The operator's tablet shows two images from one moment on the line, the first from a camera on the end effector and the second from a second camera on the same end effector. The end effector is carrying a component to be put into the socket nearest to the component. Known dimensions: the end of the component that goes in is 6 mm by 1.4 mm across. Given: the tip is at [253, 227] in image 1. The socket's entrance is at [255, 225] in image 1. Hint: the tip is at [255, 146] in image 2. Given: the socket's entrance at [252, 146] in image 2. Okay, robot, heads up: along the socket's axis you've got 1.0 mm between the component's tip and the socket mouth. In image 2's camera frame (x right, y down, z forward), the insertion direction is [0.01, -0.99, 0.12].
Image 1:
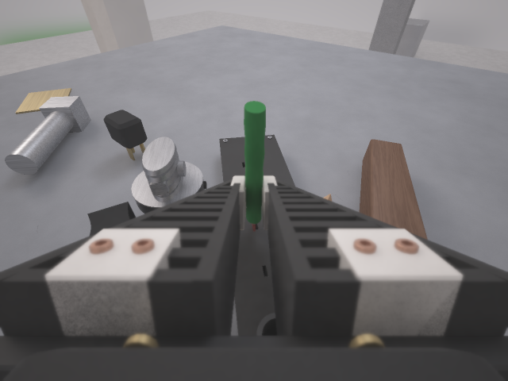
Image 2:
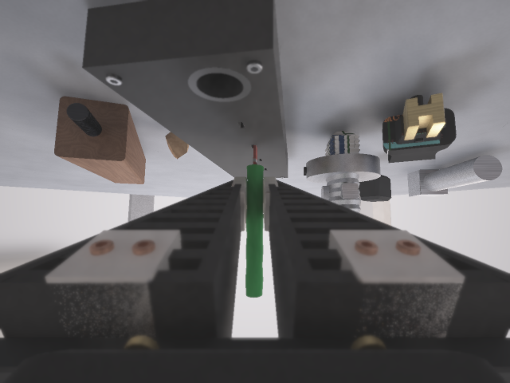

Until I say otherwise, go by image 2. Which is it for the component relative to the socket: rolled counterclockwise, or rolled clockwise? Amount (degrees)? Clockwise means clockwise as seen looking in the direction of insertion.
Unclear from this view: somewhere between 21° clockwise and 10° counterclockwise. A closer look or another angle would help.
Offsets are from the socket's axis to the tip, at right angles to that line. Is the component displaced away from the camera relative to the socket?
No
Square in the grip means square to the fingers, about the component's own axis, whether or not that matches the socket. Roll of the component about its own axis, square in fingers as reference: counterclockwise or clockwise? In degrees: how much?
Hard to tell from this view: probably between 18° clockwise and 14° counterclockwise. I'd look again from closer, or from another side.
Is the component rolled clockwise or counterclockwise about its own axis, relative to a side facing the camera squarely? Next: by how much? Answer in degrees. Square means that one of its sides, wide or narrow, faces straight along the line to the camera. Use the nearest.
Unclear from this view: probably between 1° counterclockwise and 45° counterclockwise. A closer look or another angle would help.
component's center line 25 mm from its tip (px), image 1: [253, 199]
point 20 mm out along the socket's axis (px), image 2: [252, 181]
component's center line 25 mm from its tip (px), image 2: [255, 191]
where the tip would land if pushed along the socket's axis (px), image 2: [255, 145]
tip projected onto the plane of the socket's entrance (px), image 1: [253, 228]
